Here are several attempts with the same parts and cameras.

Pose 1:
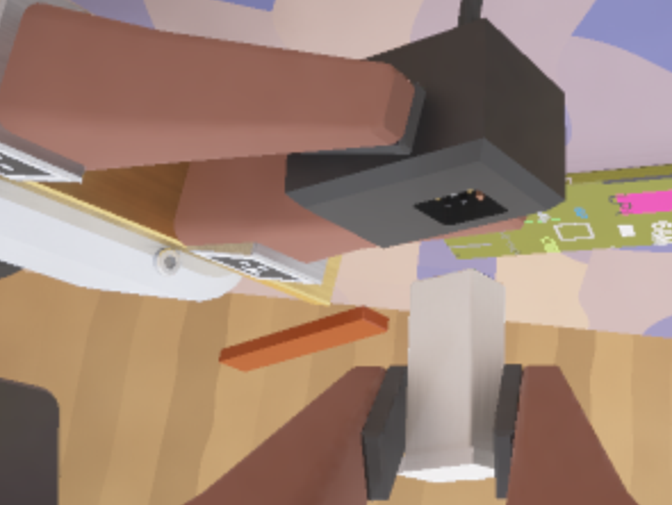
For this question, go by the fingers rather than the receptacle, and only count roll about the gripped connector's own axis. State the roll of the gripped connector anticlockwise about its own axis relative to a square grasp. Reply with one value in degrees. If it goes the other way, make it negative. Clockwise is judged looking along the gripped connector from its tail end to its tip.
30.0
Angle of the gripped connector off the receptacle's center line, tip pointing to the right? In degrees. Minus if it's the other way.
0.2
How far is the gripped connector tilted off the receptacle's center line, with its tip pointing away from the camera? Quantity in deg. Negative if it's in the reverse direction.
0.5

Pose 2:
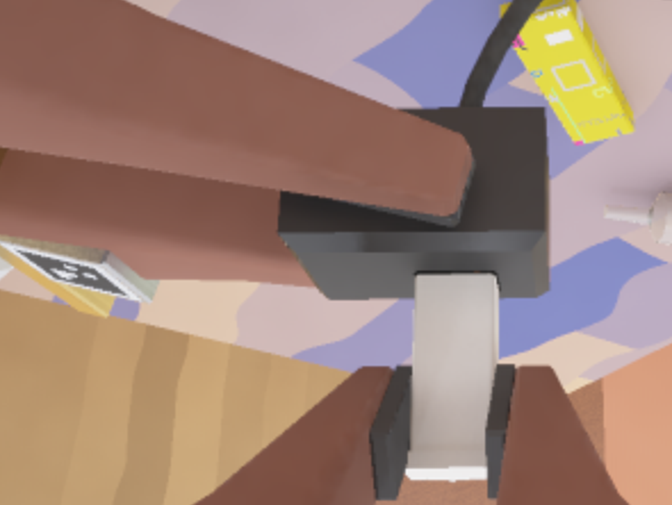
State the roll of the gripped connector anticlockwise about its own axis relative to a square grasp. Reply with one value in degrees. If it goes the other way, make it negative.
0.0
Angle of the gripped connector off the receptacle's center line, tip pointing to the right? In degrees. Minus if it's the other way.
0.0
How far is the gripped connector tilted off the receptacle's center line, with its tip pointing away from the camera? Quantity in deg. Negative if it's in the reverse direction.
0.0

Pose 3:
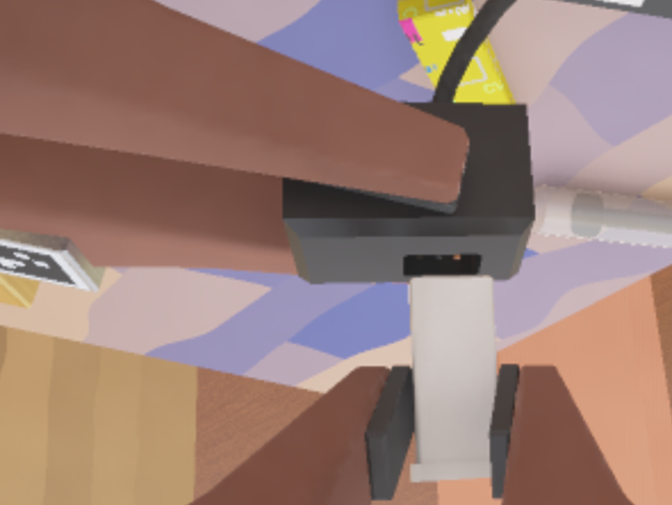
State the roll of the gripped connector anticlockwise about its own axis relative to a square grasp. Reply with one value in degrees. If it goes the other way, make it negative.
-10.7
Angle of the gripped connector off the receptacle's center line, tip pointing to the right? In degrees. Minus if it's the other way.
0.5
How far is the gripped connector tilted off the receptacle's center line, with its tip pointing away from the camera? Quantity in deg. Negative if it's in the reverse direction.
-10.7

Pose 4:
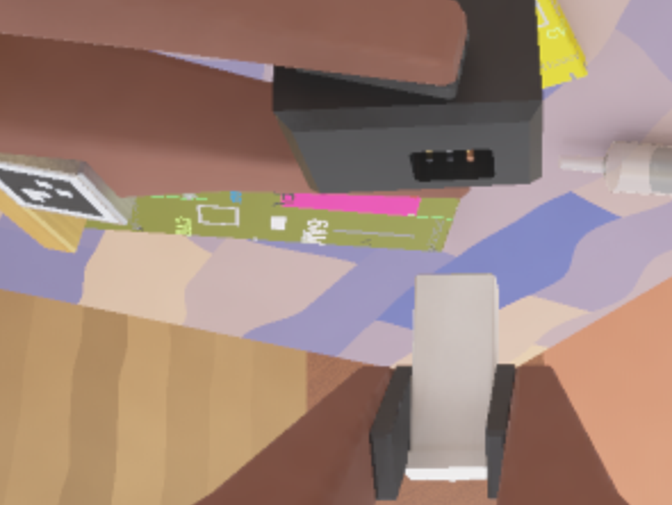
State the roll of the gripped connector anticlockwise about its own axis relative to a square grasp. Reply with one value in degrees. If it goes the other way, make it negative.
0.0
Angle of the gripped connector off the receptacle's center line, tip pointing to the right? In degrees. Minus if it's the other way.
3.8

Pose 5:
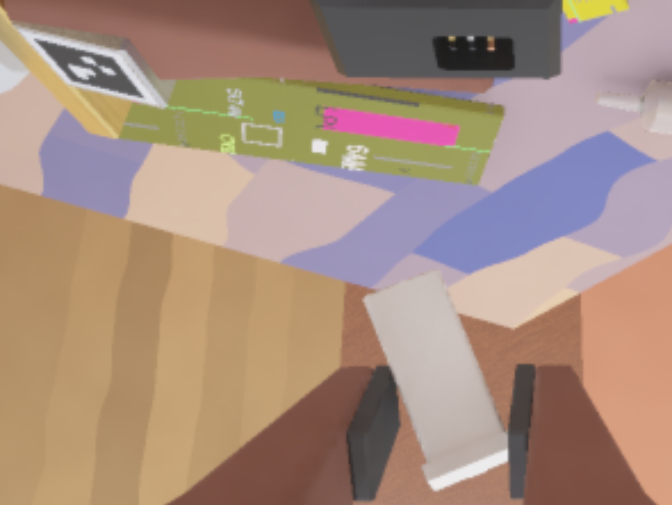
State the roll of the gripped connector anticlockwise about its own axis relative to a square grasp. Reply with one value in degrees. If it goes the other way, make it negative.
-1.6
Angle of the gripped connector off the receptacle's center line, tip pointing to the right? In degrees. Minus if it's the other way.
-22.2

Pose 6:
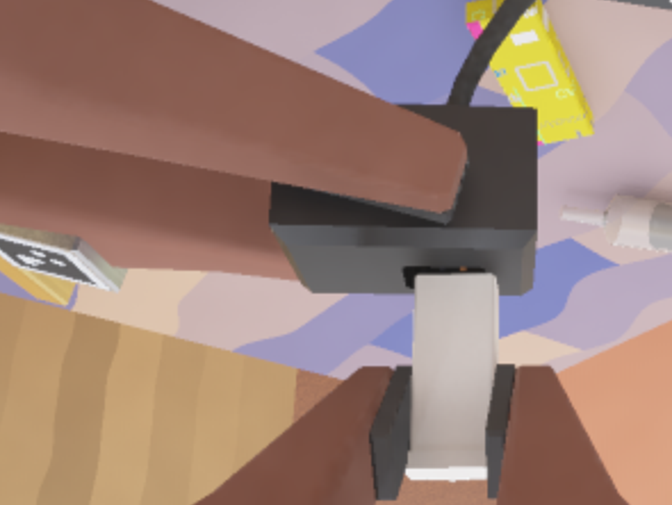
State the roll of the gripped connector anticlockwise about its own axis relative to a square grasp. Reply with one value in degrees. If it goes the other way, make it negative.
0.0
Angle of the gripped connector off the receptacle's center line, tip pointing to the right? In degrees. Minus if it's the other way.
0.0
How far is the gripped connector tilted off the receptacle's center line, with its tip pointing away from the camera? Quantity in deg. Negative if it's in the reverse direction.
0.0

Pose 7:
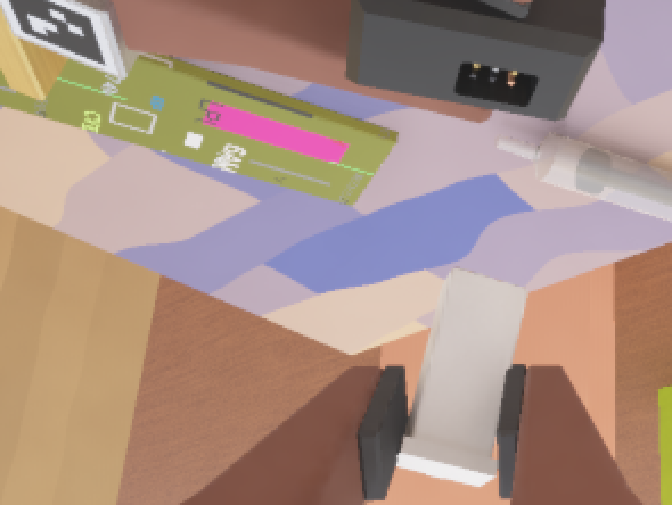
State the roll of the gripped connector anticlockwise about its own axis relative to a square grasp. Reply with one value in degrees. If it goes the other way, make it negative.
-19.0
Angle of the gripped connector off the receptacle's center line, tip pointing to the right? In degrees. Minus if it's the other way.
7.9
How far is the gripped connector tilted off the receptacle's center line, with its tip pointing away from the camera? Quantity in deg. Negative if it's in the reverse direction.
1.3

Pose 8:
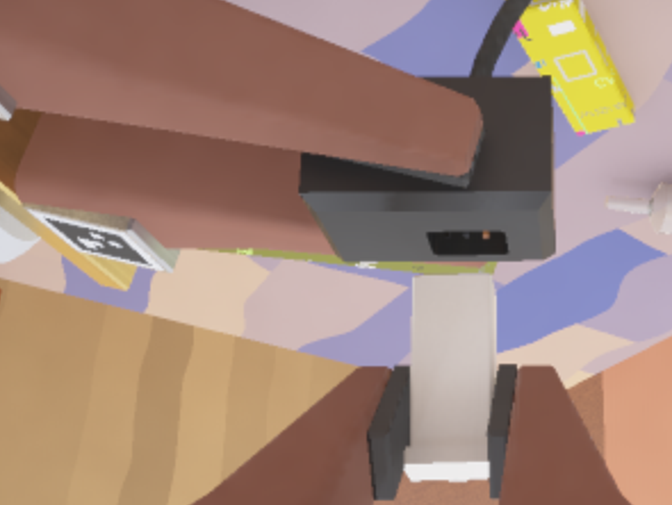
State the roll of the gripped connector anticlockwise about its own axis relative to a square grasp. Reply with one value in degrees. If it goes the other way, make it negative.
0.0
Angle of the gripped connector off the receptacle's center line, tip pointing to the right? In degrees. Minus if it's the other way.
-0.9
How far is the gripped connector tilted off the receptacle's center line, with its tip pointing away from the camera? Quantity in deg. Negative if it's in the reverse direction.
3.7
